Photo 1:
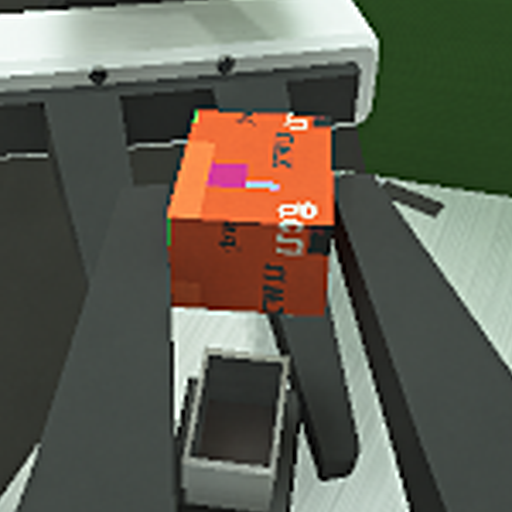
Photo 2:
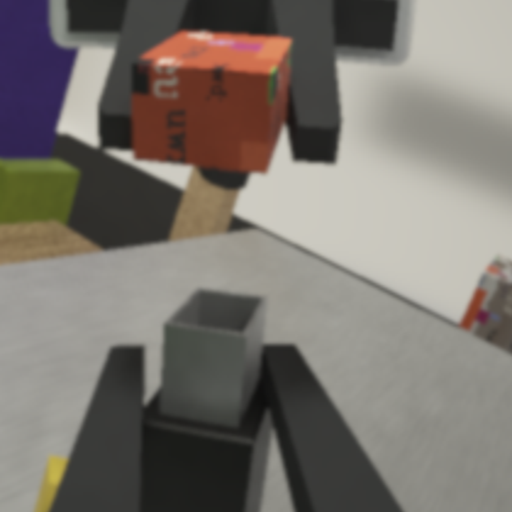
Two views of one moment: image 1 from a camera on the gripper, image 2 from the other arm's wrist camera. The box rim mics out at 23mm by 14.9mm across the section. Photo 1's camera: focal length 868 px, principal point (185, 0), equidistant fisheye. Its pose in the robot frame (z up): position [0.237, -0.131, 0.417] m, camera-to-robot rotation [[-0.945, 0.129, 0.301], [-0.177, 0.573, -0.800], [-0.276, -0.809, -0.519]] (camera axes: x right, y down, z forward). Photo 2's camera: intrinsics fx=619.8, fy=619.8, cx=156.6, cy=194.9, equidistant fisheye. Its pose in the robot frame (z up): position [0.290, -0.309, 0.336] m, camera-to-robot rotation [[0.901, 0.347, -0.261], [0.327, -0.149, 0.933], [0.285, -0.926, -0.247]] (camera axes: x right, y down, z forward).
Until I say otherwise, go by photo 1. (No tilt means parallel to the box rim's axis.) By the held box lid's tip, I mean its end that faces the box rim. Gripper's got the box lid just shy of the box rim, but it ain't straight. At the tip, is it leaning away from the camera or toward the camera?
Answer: Toward

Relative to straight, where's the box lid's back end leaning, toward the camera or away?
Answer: It's leaning away from the camera.

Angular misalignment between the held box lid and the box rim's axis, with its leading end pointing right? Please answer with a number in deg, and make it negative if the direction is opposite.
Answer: 1

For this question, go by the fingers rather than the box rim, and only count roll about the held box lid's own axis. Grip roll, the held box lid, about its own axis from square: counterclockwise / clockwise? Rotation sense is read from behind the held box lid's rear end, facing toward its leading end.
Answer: clockwise

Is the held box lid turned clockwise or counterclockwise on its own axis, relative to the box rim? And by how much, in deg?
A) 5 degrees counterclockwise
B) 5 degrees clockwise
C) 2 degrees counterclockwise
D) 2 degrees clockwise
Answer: C

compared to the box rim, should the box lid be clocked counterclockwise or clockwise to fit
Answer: clockwise

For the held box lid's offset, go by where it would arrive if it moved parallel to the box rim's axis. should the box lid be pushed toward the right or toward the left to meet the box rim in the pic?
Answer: toward the left

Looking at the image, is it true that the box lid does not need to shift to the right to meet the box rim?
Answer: Yes

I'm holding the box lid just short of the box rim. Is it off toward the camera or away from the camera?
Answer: It's off away from the camera.

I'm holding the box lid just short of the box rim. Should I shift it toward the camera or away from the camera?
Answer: I should shift it toward the camera.

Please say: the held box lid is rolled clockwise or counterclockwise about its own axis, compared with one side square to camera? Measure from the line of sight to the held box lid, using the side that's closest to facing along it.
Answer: clockwise
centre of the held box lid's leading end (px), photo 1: (254, 250)
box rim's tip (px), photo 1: (238, 409)
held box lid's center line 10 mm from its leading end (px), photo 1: (256, 192)
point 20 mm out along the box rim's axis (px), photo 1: (241, 349)
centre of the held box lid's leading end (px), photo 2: (218, 137)
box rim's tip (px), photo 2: (219, 309)
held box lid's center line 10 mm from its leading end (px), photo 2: (219, 78)
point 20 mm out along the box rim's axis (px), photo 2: (226, 206)
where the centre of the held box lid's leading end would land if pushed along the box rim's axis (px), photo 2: (206, 325)
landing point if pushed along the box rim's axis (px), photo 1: (246, 364)

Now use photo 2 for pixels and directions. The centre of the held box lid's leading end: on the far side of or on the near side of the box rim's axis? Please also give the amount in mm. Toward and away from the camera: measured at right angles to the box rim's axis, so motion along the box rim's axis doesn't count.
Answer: 8.8 mm to the near side

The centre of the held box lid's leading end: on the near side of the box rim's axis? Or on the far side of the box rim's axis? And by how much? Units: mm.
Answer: 8.8 mm to the near side
